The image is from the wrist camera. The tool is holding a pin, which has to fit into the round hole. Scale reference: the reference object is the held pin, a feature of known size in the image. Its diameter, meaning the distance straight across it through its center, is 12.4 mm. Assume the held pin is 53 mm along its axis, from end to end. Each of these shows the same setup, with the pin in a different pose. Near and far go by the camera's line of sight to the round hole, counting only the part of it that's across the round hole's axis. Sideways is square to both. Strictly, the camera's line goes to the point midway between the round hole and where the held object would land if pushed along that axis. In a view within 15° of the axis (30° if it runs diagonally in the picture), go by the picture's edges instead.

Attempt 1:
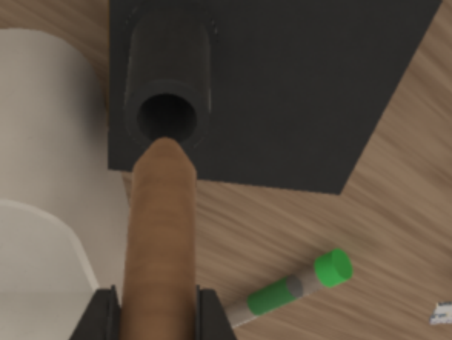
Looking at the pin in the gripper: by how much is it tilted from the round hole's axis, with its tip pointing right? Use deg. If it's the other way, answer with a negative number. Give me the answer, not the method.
0

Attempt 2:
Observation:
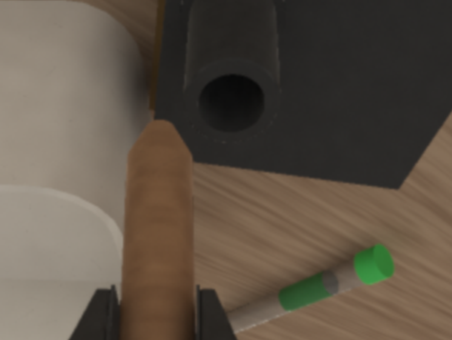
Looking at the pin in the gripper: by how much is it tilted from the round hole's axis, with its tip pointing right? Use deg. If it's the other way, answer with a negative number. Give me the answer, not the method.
-3

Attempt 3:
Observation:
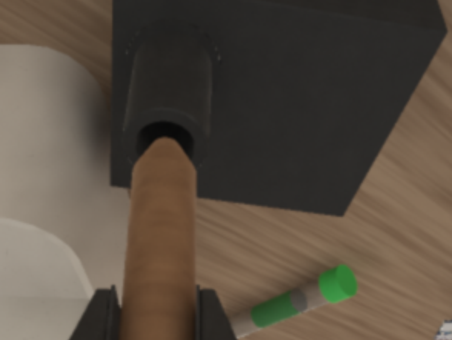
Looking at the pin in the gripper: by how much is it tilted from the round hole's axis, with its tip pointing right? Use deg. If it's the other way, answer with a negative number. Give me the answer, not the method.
-2

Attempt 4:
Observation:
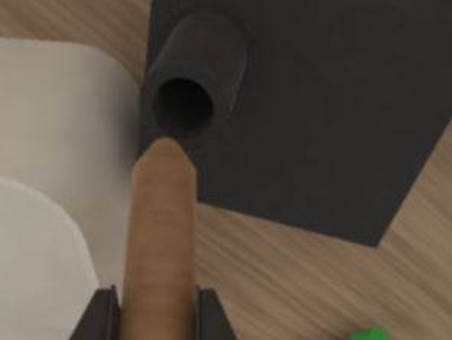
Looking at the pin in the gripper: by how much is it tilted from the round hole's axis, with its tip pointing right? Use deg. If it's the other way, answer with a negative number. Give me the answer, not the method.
-14
